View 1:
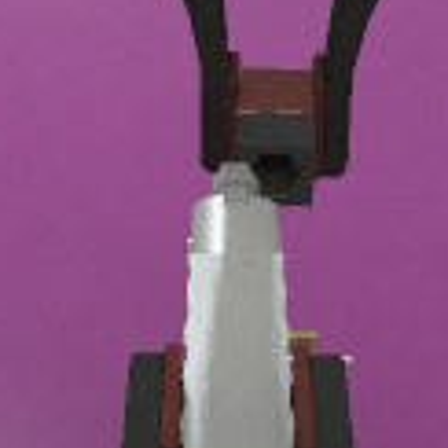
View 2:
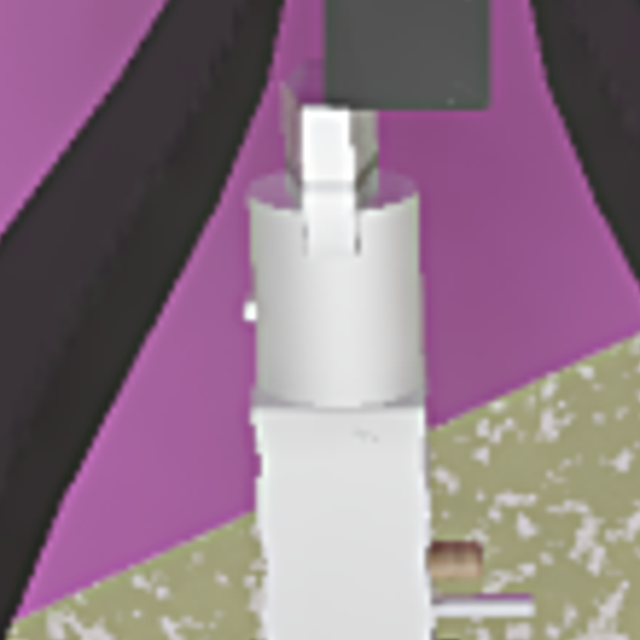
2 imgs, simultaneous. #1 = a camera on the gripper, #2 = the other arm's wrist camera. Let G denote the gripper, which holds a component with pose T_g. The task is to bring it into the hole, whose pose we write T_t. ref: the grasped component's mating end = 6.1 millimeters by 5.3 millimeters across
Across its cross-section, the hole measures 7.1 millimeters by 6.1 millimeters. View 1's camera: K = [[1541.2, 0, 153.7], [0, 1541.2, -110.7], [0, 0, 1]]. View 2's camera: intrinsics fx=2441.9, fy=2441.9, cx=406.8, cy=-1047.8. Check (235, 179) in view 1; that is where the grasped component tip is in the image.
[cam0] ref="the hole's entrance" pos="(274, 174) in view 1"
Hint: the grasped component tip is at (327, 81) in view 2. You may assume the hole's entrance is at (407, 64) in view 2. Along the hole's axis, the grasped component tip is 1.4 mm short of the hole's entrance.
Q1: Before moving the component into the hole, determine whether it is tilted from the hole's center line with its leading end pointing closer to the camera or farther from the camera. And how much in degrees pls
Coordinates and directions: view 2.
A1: 0°
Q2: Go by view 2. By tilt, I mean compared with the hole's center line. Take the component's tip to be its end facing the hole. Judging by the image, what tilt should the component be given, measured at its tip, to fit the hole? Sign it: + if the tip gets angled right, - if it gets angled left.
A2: 2°
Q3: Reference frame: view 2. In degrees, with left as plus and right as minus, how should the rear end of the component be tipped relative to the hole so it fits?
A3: +2°
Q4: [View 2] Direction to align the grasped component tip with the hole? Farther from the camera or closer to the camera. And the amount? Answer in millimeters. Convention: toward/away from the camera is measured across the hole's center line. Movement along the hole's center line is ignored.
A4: 0 mm
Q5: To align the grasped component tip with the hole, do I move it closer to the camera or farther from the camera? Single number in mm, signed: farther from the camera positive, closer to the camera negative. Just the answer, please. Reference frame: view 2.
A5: 0
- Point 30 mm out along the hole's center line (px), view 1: (272, 299)
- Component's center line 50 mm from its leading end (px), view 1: (237, 415)
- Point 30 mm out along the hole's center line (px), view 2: (407, 460)
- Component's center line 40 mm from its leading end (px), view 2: (350, 600)
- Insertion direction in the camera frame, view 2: [0.00, -0.98, -0.19]
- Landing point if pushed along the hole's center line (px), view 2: (327, 62)
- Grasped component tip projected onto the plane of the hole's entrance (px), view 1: (235, 174)
